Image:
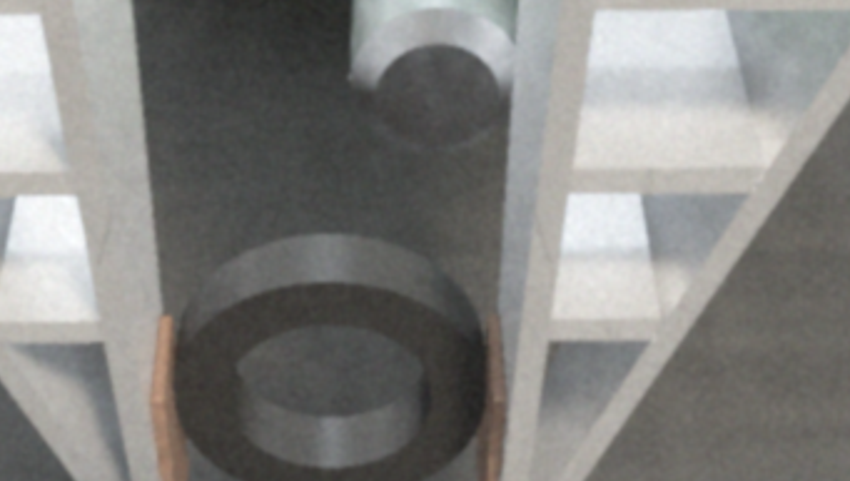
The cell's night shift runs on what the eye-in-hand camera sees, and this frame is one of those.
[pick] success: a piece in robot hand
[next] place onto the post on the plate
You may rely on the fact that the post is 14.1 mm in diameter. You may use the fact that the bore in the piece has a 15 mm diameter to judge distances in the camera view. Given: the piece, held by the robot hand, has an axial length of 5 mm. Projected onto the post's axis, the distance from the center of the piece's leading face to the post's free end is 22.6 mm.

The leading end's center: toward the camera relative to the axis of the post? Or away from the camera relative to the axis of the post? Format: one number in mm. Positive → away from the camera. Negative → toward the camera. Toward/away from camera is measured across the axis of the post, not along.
7
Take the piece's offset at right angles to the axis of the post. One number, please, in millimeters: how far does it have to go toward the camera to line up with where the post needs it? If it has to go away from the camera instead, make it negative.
+7 mm
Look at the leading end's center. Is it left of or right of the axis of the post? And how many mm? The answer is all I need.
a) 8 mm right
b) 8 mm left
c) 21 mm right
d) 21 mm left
b
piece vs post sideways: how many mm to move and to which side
8 mm, right
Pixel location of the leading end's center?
[330, 349]
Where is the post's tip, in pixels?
[437, 96]
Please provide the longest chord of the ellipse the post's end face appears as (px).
124
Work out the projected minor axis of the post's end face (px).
103
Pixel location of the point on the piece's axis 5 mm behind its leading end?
[329, 397]
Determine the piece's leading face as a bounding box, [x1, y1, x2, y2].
[177, 232, 483, 451]
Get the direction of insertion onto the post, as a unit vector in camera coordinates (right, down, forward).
[0.03, -0.75, 0.66]
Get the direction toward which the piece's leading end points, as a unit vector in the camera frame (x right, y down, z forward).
[0.01, -0.75, 0.66]
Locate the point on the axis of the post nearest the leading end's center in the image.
[441, 284]
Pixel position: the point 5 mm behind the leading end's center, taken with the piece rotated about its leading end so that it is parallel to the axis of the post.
[328, 397]
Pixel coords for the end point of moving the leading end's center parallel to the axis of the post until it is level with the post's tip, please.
[337, 161]
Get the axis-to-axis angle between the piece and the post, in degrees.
1
